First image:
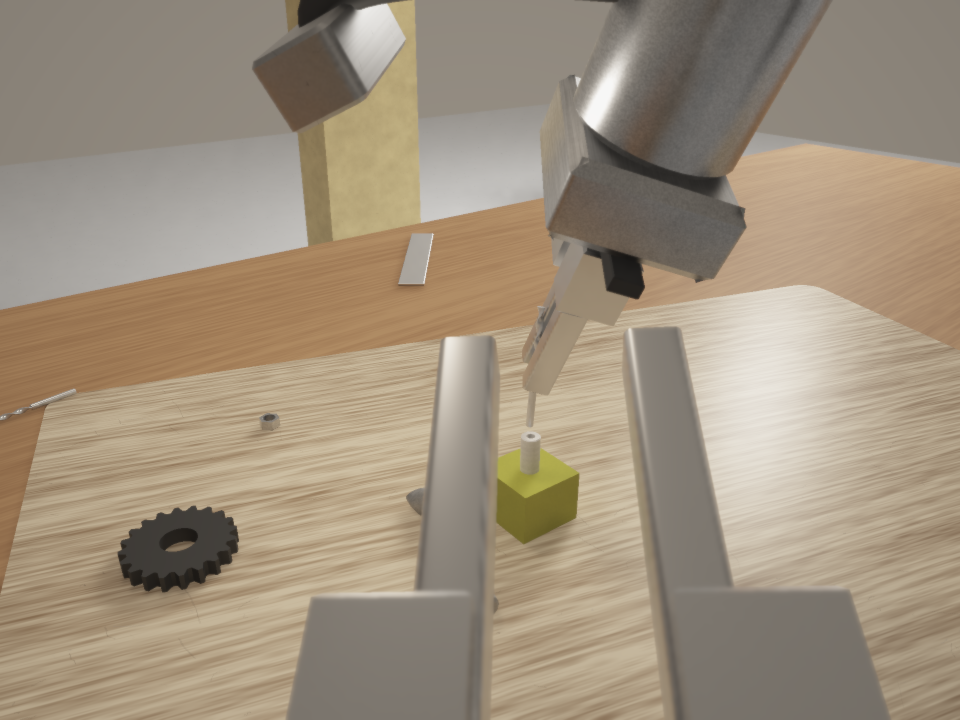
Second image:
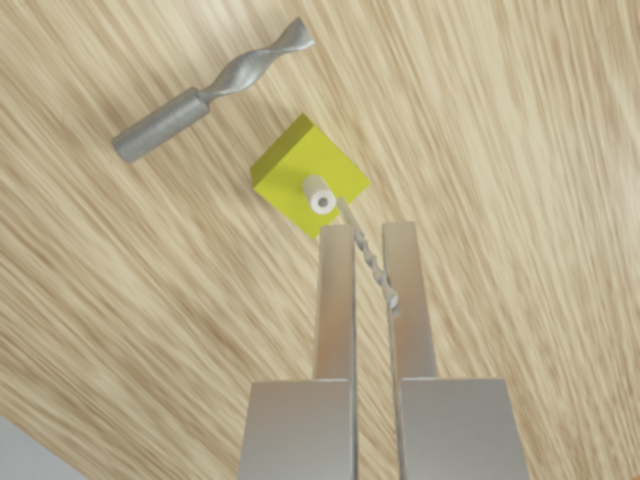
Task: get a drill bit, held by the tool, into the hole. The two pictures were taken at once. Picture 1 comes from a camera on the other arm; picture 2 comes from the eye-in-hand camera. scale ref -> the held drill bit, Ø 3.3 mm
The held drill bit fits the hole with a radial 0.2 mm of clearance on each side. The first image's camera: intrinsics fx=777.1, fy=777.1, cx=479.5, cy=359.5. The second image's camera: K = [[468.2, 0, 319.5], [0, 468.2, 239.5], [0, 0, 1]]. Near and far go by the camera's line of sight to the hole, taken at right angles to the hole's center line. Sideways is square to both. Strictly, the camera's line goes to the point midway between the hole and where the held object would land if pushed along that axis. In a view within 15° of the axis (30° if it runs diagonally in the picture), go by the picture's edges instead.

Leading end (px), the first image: (529, 426)
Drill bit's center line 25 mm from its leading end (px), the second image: (359, 236)
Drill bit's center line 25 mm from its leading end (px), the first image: (534, 375)
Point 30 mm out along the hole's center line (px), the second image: (344, 242)

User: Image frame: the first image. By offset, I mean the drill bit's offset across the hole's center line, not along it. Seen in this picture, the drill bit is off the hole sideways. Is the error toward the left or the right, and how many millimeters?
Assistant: Toward the left, 0.8 mm

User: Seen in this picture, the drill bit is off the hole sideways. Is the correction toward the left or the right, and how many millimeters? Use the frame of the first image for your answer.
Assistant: Toward the right, 0.8 mm
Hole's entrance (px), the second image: (323, 202)
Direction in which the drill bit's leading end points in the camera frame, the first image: [-0.06, 0.89, 0.45]
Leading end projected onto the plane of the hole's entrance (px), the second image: (338, 198)

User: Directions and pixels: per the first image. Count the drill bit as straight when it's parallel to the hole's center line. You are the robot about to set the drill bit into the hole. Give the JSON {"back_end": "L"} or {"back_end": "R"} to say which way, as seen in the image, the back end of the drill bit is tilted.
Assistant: {"back_end": "R"}

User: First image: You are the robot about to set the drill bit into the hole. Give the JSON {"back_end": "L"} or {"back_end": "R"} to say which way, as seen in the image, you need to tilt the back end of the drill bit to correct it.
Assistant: {"back_end": "L"}
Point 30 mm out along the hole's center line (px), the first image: (533, 373)

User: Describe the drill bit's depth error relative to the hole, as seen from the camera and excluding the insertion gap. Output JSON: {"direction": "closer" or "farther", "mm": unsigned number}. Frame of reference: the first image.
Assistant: {"direction": "farther", "mm": 5.4}

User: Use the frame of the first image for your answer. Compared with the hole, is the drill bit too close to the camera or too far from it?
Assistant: Too far
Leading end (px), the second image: (340, 200)

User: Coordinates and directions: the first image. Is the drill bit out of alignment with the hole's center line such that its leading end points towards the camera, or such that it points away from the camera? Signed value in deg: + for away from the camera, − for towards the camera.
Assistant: 1
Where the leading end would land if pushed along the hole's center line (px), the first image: (529, 429)
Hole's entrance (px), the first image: (530, 436)
